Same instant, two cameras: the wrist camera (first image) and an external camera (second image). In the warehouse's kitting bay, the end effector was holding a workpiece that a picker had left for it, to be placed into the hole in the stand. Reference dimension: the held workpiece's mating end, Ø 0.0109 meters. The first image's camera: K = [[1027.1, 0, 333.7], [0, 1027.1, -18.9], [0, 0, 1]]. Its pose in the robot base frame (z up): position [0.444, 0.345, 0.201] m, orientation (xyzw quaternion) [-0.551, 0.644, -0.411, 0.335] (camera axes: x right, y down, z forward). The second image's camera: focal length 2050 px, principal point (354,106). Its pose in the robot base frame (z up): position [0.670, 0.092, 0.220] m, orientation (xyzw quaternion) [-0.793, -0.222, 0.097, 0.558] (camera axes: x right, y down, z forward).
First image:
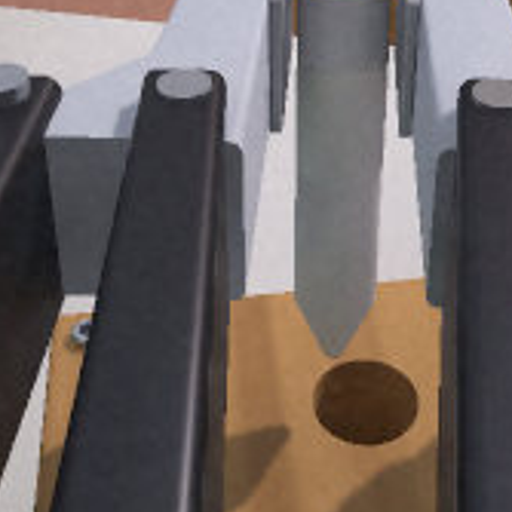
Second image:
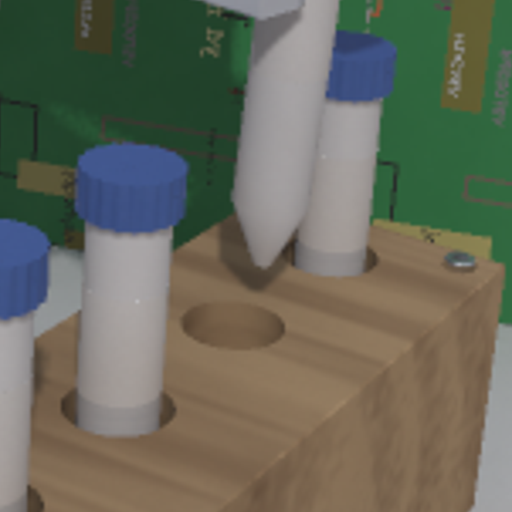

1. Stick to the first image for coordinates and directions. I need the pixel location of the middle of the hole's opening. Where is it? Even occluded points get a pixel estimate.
(365,400)
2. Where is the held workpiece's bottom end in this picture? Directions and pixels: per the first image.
(332,351)
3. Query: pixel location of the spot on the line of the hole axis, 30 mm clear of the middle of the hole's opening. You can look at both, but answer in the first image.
(373,230)
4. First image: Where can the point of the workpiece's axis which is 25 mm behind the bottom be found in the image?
(338,197)
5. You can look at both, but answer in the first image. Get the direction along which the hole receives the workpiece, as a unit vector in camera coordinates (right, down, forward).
[-0.02, 0.90, 0.44]
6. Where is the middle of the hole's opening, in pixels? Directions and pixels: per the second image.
(233,325)
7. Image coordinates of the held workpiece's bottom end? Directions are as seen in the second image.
(262,262)
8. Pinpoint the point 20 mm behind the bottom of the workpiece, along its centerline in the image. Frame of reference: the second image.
(279,136)
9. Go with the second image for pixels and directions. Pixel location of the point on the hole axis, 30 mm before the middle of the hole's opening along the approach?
(249,131)
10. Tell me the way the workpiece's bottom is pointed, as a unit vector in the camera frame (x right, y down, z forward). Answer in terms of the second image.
[-0.14, 0.91, 0.39]
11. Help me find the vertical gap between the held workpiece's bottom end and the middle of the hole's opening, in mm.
8.6
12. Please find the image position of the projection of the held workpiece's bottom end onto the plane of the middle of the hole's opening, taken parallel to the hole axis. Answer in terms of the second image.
(257,316)
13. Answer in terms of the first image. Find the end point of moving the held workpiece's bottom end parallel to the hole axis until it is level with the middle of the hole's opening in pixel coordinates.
(331,396)
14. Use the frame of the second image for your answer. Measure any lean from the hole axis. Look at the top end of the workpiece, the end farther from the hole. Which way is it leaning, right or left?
Right
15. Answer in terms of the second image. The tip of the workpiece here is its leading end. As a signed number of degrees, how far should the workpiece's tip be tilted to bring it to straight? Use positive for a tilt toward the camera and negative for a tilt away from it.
+2°
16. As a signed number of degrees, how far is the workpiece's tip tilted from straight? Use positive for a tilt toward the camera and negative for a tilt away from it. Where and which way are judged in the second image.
-2°
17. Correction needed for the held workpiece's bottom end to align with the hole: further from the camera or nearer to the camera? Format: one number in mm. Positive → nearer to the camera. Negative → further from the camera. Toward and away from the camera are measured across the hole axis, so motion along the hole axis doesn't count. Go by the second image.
3.4
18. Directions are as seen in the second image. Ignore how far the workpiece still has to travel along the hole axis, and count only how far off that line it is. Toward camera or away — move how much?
3.4 mm toward the camera.
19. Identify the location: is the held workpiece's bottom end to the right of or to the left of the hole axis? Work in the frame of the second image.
Right
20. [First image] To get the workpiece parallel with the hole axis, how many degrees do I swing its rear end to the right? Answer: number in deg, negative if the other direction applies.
0
